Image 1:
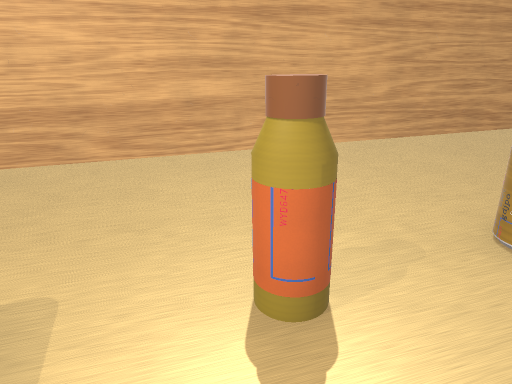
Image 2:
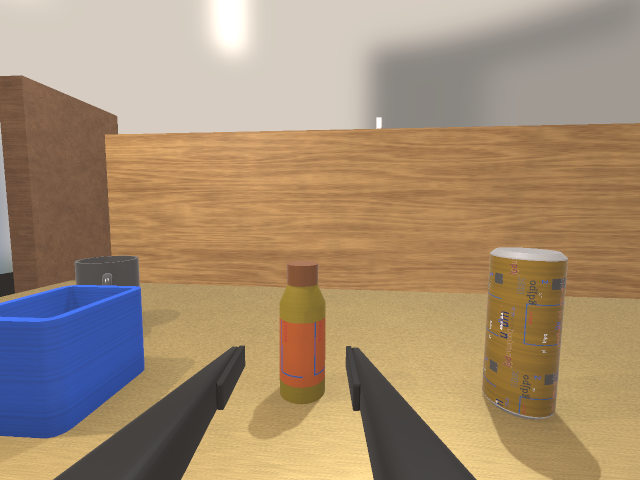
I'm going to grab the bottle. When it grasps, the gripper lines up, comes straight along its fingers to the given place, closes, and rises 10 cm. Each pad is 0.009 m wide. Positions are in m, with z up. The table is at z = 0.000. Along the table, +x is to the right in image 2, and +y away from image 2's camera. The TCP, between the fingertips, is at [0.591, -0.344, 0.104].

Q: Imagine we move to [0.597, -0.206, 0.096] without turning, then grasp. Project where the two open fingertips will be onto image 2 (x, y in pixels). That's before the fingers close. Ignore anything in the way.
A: [292, 289] and [339, 289]

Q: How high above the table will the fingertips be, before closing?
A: 0.096 m

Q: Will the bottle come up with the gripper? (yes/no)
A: no

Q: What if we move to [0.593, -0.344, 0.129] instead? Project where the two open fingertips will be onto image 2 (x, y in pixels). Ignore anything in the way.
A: [249, 297] and [351, 298]

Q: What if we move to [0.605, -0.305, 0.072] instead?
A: [288, 376] and [363, 377]

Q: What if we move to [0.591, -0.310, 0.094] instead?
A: [261, 342] and [339, 342]

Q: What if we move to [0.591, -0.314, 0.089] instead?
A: [261, 355] and [341, 355]

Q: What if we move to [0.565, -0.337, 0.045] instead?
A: [195, 470] and [286, 471]

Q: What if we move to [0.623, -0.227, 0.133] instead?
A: [321, 251] and [373, 251]

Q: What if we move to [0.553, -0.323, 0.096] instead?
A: [179, 348] and [264, 349]

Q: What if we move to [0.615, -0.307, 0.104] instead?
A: [307, 322] and [384, 323]
